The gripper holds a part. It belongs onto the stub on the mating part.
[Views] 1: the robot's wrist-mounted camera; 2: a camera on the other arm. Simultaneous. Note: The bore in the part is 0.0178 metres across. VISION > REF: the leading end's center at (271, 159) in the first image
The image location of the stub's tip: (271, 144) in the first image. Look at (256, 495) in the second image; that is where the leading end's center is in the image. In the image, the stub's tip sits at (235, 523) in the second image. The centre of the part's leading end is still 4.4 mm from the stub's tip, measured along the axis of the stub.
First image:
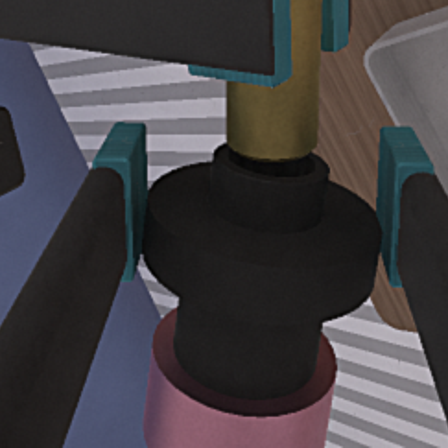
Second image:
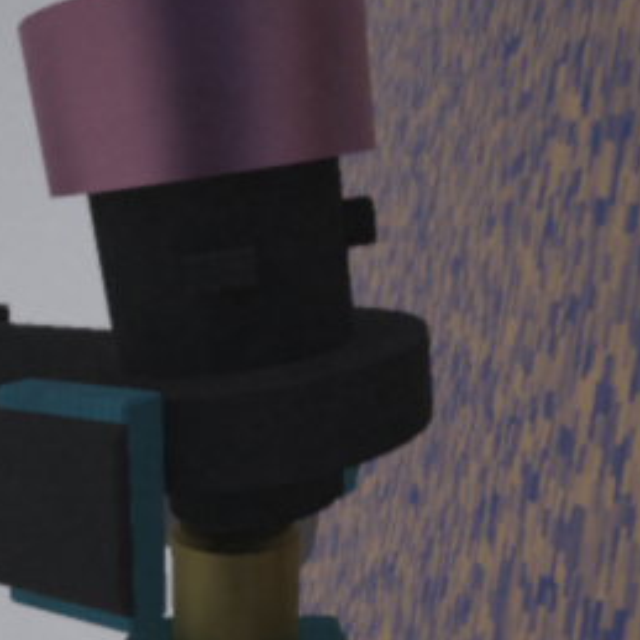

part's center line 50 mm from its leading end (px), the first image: (239, 388)
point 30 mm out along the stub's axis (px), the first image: (270, 284)
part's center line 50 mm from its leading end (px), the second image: (200, 87)
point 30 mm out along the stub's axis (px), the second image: (234, 296)
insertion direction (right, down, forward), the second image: [0.01, 0.97, 0.26]
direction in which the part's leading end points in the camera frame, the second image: [0.14, 0.94, 0.32]
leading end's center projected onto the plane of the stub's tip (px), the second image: (256, 527)
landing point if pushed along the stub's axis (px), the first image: (271, 138)
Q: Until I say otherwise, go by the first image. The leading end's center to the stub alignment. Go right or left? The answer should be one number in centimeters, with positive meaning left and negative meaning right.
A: 0.0
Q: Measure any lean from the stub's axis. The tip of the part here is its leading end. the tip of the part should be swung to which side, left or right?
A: left
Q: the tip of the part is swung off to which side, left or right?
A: right
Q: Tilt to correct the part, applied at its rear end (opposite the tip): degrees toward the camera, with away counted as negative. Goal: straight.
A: -5°
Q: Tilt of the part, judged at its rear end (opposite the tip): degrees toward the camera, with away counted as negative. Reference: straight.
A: 5°
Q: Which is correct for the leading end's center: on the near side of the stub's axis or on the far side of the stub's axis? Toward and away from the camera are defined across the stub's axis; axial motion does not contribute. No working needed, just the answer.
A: far side
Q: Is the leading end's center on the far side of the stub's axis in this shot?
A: yes
